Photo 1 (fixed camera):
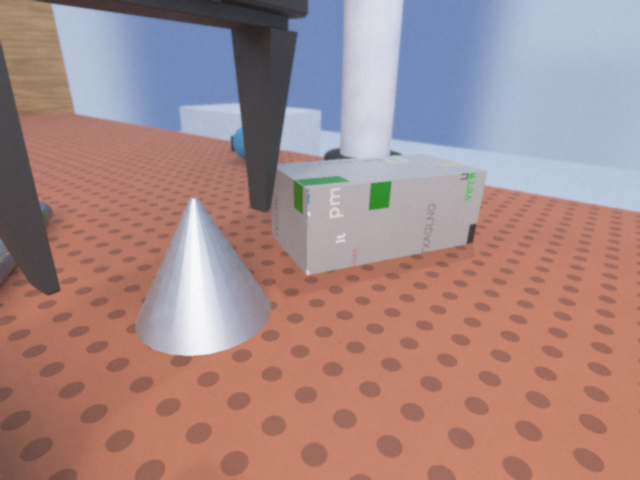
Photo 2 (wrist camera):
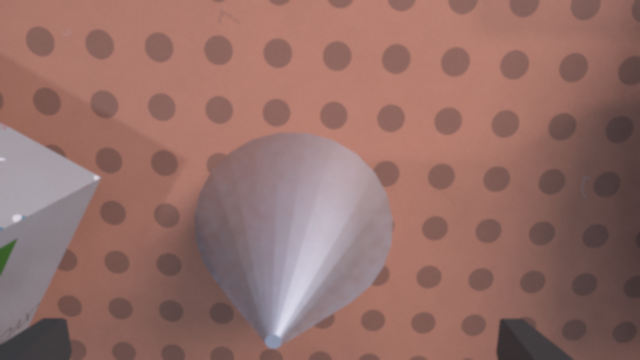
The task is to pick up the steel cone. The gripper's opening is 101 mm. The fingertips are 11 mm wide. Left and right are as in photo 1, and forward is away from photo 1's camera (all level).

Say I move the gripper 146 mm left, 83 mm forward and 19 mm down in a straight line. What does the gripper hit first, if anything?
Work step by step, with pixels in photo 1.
Path of the gripper's tip: [179, 240] to [1, 211]
Height above the table: 31 mm to 12 mm
Nothing is in the way.
Answer: Nothing
